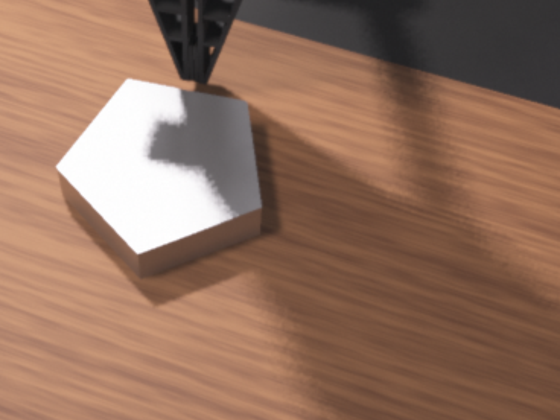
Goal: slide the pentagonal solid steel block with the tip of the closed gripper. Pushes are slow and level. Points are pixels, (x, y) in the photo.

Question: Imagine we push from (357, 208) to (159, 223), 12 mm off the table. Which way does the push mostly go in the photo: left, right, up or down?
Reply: left

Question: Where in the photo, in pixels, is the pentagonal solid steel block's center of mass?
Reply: (167, 173)

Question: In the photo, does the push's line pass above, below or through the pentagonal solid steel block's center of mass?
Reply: Below it

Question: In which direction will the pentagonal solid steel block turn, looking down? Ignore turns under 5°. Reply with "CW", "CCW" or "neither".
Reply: CW
